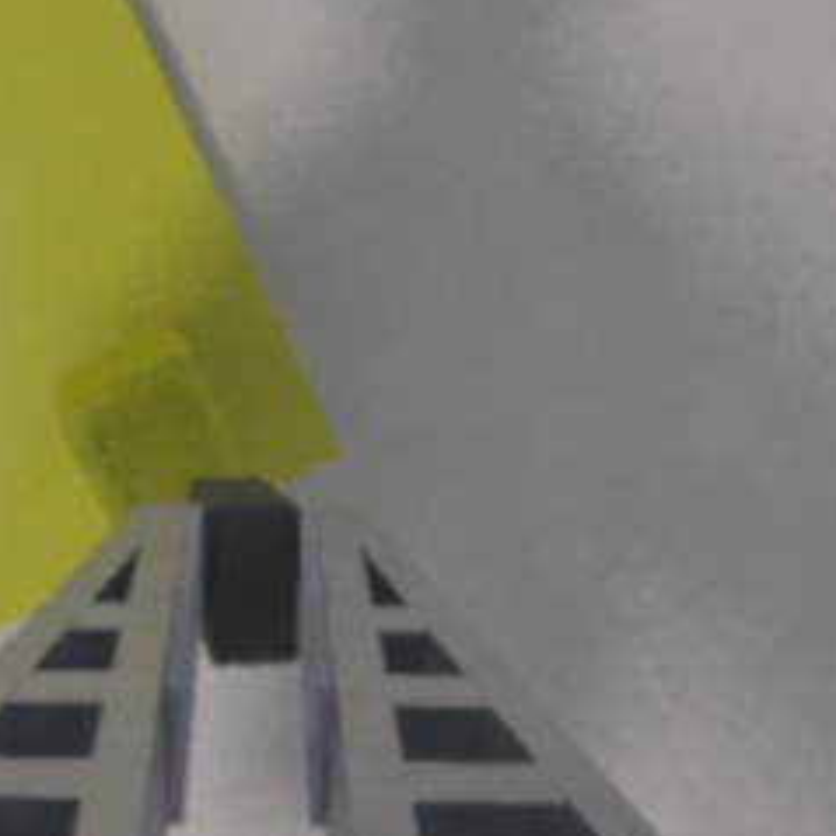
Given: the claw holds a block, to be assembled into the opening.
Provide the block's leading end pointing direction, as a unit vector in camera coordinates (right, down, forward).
[-0.17, -0.07, 0.98]
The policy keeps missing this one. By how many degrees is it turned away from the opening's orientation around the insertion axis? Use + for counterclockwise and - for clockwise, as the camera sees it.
-27°
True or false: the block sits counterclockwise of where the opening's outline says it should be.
False.
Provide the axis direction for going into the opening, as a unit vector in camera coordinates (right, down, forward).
[-0.17, -0.20, 0.97]
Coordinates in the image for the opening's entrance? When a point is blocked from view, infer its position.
(166, 467)
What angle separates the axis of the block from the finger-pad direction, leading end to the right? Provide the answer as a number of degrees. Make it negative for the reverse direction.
-9
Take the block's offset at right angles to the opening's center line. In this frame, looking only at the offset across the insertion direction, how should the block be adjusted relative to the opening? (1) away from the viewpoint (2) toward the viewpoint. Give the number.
2
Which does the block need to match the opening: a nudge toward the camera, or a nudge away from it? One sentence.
It needs a nudge toward the camera.
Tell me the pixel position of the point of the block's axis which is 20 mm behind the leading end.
(255, 585)
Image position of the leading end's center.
(225, 545)
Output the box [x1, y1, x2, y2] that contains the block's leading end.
[193, 482, 256, 607]
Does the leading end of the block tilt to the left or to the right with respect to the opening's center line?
left
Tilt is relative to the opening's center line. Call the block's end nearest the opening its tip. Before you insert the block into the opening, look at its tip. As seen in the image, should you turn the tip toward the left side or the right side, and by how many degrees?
The right side, 3 degrees
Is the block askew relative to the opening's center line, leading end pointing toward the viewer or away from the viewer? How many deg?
away, 7°
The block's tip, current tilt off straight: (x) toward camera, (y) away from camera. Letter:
y
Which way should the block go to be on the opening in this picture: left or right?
left
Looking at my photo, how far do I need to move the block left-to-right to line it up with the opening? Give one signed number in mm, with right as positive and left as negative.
-3.2 mm
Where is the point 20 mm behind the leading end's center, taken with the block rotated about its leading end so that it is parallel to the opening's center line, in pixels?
(255, 613)
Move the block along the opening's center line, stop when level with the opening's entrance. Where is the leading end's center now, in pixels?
(194, 472)
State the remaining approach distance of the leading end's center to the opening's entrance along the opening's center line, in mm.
30.8 mm
